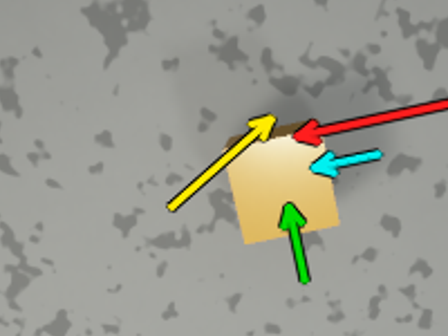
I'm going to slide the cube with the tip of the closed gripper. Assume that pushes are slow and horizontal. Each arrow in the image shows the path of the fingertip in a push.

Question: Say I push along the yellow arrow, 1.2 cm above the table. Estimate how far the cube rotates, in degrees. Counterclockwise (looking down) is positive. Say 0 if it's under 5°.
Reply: -50
